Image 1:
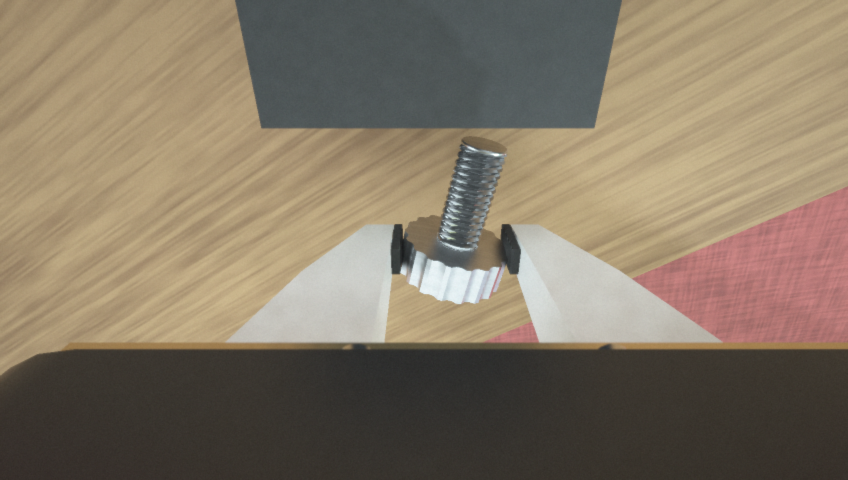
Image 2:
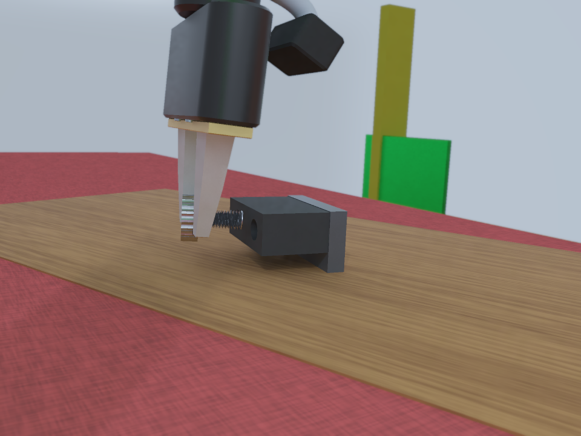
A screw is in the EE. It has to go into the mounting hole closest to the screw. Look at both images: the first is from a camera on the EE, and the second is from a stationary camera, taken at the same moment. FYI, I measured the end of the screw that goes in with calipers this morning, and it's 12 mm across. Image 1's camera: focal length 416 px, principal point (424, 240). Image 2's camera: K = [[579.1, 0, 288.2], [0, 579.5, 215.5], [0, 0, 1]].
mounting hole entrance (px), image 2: (253, 229)

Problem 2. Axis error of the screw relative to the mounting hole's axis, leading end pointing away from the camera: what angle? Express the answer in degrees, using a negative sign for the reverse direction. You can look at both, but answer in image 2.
-11

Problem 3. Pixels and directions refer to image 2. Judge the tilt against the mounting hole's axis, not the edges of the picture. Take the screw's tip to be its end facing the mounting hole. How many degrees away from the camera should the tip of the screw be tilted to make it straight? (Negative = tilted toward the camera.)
11°
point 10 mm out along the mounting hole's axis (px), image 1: (505, 152)
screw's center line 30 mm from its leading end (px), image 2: (193, 218)
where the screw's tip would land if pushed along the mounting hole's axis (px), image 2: (251, 219)

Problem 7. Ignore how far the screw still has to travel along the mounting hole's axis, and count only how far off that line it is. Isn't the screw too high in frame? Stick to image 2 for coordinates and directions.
Yes

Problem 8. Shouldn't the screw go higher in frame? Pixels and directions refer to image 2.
No
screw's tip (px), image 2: (242, 220)

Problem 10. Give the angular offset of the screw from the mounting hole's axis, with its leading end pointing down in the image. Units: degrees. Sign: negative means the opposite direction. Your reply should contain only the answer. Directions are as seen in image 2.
4

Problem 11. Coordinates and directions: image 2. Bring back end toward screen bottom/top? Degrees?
Toward screen bottom, 4°
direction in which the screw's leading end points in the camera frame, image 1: [0.21, -0.85, -0.48]
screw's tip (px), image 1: (484, 144)
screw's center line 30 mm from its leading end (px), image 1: (454, 249)
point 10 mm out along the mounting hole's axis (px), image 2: (238, 230)
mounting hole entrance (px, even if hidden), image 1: (509, 113)
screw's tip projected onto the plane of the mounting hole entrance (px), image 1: (486, 119)
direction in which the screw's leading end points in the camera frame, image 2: [0.98, 0.04, 0.17]

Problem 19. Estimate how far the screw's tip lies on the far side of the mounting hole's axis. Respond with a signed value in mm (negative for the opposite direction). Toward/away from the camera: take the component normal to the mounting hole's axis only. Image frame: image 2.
5.0

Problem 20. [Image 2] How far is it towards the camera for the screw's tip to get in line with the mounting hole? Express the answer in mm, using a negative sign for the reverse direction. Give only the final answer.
5.0

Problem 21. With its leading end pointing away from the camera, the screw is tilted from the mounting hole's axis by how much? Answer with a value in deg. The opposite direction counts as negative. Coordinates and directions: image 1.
4

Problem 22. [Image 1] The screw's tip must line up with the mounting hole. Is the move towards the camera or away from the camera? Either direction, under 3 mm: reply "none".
away
